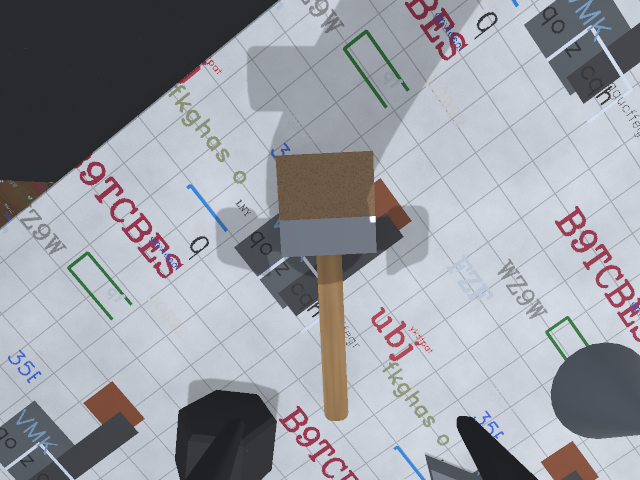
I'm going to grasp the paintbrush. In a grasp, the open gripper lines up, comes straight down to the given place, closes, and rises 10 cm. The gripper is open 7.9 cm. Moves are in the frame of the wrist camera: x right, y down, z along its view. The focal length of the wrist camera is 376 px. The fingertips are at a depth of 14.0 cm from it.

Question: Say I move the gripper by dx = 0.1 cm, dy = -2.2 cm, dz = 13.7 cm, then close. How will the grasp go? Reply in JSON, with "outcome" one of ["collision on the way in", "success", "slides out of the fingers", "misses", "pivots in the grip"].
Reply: {"outcome": "success"}

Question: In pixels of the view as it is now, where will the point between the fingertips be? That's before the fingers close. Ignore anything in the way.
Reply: [336, 302]

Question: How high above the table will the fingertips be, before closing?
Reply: 0.7 cm
